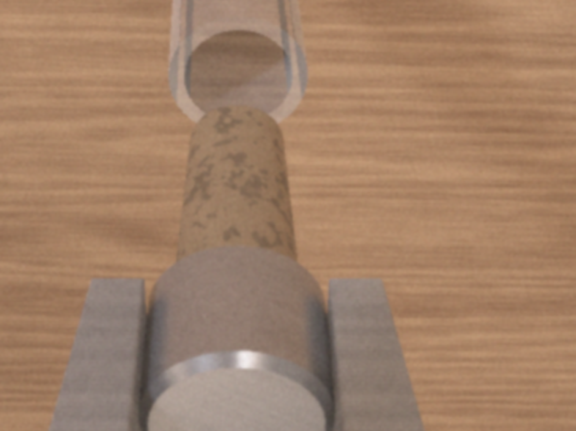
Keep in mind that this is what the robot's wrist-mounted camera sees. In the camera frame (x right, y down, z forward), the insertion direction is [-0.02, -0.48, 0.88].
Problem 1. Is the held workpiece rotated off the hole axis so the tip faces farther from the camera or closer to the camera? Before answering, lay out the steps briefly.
If it were straight, the held workpiece would be seen about 36° from end-on
It's seen about 40° from end-on
Its tail end leans 40 - 36 = 4° farther from the camera, so its tip points closer to the camera
Final answer: closer
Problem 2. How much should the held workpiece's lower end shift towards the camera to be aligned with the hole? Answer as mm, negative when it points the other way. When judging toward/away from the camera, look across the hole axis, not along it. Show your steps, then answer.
Tip at (236, 142), hole at (238, 77)
Gap along the axis ≈ 6.6 mm
Pushed straight in, it lands at (235, 112)
Its miss has a component of 35.0 px farther from the camera
Scale that way ≈ 6.51 px/mm
Offset = 35.0 / 6.51 = 5.4 mm
Final answer: 5.4
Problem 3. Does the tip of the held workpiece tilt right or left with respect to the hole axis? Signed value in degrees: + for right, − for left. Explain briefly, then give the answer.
Tip at (236, 142)
30 mm back along its center line: (236, 330)
If it were straight, that would be at (242, 316)
The difference has a component of 6.7 px left
At about 9.82 px/mm, that's 6.7 / 9.82 = 0.7 mm
Its tail end leans asin(0.7 / 30) = 1° that way, so its tip points right
Final answer: 1
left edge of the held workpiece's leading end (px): (190, 143)
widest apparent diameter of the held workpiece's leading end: 93 px
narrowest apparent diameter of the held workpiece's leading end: 72 px
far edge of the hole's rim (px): (240, 121)
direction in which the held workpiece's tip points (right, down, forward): [0.00, -0.53, 0.85]
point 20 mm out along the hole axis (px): (242, 173)
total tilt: 4°
